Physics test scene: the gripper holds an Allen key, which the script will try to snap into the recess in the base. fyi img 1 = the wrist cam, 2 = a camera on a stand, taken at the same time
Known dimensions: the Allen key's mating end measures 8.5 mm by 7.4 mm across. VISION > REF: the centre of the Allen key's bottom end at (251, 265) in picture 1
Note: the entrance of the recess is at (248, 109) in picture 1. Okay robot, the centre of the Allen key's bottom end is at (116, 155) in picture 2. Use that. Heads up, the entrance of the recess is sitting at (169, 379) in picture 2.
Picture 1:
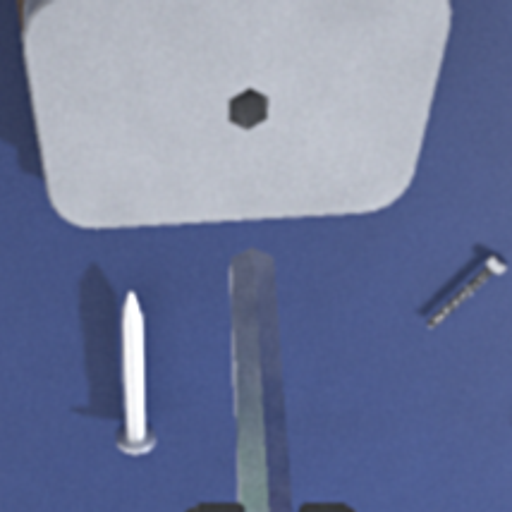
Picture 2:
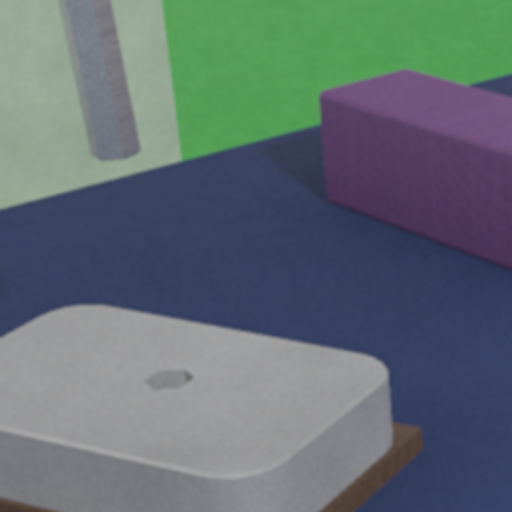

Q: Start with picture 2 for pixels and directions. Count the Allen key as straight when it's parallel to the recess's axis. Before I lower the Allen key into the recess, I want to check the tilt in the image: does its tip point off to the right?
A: Yes
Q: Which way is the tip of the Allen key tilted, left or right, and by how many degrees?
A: Right, 3 degrees
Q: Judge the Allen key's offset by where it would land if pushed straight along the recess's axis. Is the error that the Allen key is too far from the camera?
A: Yes
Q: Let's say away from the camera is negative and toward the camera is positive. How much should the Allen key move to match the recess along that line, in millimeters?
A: +2.0 mm
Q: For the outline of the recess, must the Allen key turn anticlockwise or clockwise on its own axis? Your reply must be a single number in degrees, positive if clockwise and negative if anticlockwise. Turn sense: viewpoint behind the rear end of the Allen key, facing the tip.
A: -1
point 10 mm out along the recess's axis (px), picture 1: (254, 141)
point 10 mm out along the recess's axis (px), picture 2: (162, 329)
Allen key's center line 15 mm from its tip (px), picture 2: (99, 70)
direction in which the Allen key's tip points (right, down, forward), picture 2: [0.07, 0.91, 0.40]
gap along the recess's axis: 42.7 mm
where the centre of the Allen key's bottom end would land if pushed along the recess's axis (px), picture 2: (148, 377)
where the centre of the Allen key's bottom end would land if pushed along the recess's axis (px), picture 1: (228, 114)
